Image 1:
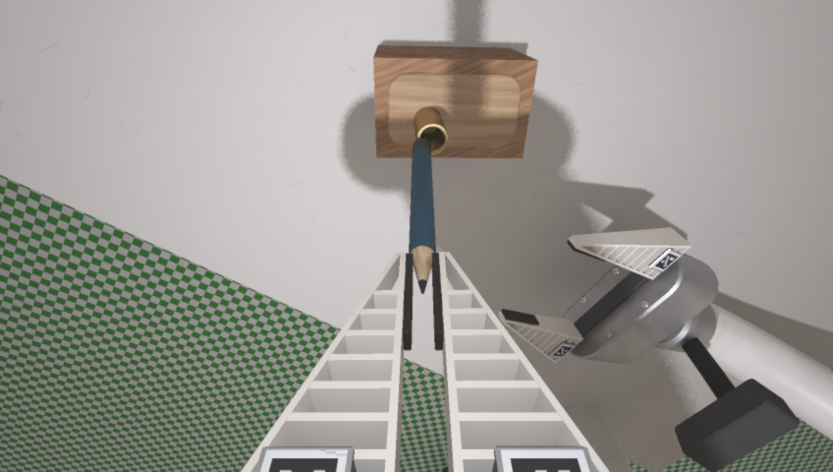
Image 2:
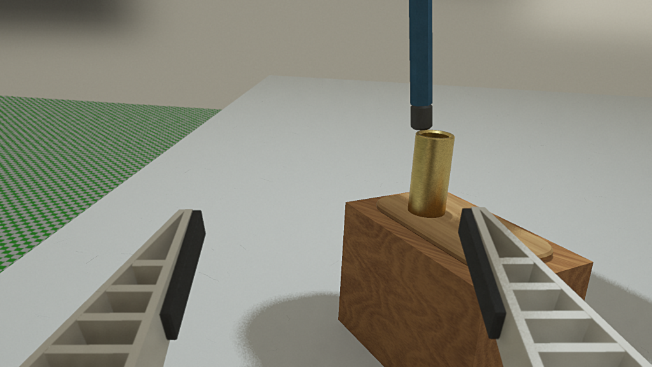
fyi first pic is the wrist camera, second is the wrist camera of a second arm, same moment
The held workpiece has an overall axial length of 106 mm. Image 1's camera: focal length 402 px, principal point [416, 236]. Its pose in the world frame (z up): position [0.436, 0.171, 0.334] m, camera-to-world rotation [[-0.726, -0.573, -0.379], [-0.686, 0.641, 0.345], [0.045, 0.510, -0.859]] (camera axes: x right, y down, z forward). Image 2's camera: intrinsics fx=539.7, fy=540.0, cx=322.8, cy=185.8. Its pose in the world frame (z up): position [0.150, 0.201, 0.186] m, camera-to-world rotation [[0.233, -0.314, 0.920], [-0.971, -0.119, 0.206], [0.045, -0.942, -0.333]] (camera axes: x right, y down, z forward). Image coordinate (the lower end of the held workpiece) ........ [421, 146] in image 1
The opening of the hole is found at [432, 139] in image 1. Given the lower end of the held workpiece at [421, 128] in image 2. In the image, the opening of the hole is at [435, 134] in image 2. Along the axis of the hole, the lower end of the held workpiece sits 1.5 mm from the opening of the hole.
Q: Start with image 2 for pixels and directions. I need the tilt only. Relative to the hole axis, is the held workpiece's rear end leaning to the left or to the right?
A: Left
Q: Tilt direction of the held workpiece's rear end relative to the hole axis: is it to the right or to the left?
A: Left
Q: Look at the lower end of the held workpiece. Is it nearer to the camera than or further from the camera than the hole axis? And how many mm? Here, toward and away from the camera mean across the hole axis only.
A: 2.2 mm further
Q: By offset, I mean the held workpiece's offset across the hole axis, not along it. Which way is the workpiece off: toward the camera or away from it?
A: Away from the camera, 2.2 mm.
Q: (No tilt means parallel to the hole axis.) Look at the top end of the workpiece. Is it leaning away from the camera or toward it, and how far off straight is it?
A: Toward the camera, 2 degrees
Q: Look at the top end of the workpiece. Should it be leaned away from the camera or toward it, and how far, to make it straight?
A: Away from the camera, 2 degrees
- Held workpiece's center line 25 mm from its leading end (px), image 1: [421, 169]
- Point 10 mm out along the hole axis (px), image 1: [434, 145]
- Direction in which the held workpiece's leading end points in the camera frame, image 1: [0.01, -0.60, 0.80]
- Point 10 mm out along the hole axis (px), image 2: [437, 111]
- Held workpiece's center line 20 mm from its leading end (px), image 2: [421, 81]
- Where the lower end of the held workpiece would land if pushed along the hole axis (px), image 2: [421, 131]
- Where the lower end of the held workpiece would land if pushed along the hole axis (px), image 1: [421, 145]
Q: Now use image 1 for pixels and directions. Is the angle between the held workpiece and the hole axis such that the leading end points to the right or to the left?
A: Right
